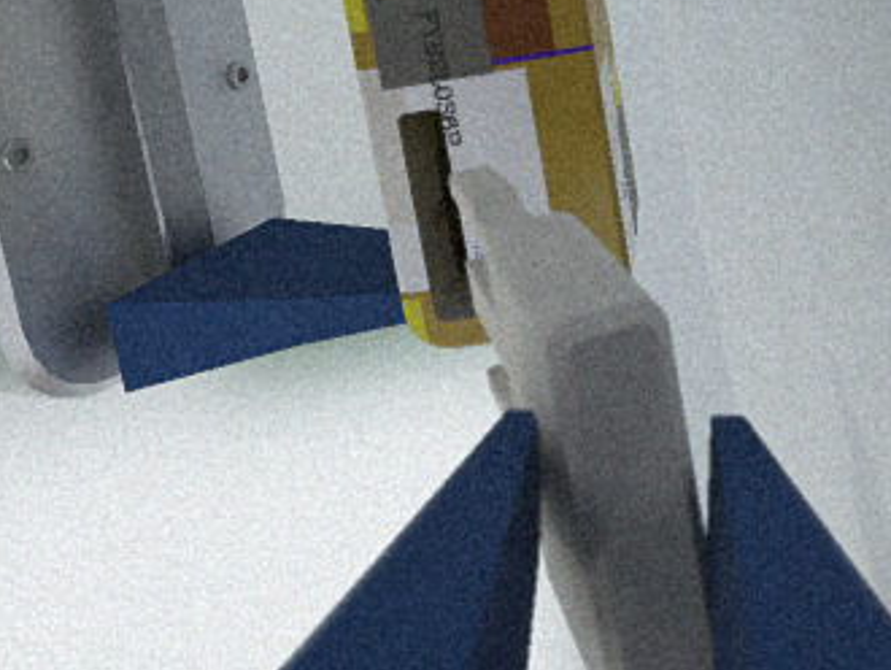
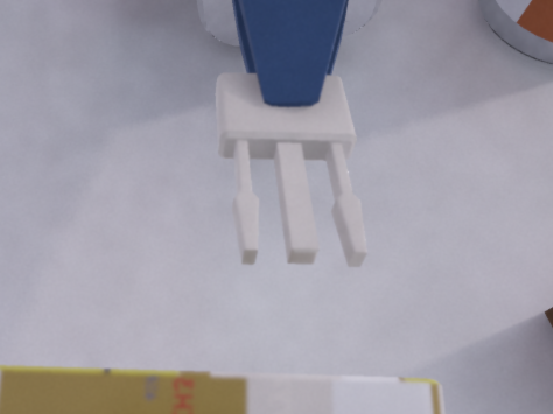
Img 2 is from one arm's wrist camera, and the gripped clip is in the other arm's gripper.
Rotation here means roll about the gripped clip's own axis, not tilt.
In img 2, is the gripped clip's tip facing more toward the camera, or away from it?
Toward

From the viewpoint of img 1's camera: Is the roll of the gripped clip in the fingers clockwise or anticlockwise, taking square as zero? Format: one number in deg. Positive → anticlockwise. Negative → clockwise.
+11

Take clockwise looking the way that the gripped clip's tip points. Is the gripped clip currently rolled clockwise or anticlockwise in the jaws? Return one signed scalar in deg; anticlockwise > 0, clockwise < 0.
+11

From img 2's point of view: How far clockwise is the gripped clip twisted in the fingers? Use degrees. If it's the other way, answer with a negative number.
+11
